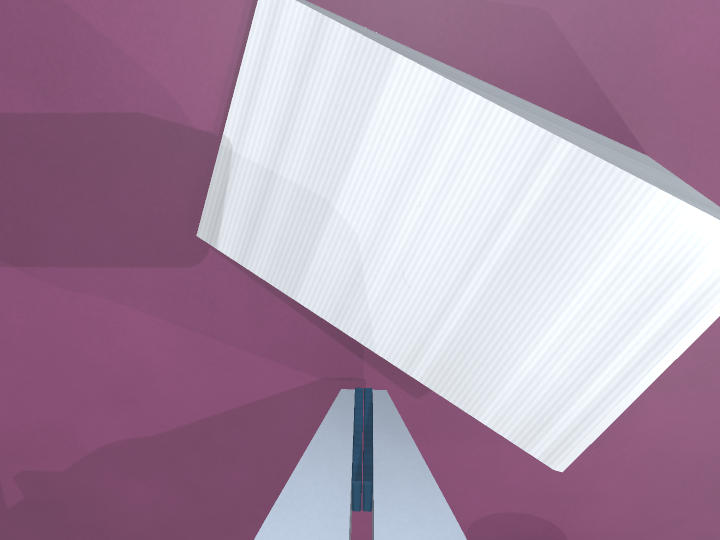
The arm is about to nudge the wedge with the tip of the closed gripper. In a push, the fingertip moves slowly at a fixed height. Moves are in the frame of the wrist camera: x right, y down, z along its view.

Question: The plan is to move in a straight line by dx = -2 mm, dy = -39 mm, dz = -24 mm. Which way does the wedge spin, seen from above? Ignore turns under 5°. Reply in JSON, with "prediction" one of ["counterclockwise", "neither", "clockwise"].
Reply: {"prediction": "clockwise"}
